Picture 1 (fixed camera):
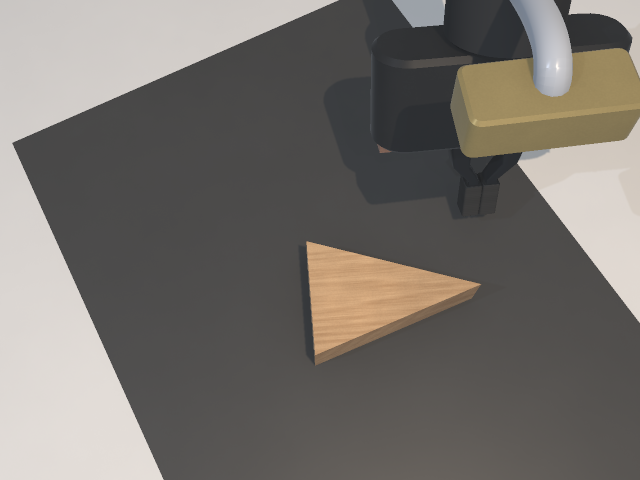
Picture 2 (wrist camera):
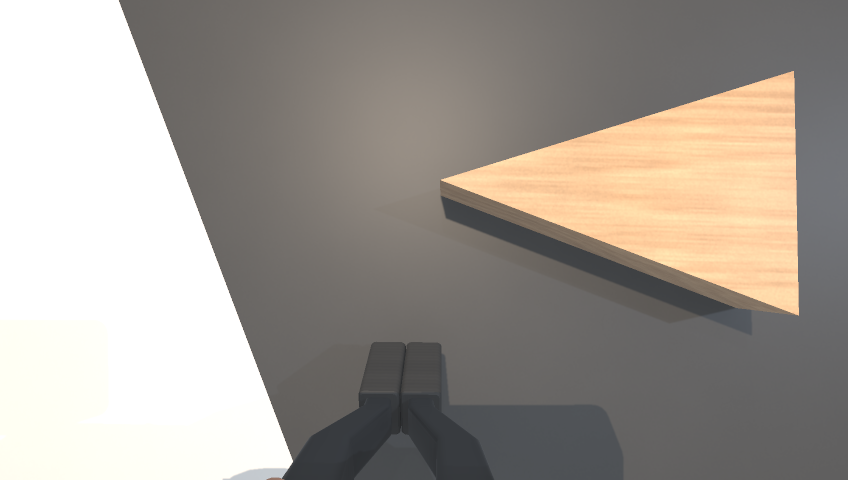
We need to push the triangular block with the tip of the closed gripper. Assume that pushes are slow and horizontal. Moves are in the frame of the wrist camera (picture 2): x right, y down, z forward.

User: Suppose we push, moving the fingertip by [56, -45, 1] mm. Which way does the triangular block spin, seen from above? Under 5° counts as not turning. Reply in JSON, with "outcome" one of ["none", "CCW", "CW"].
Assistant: {"outcome": "CW"}
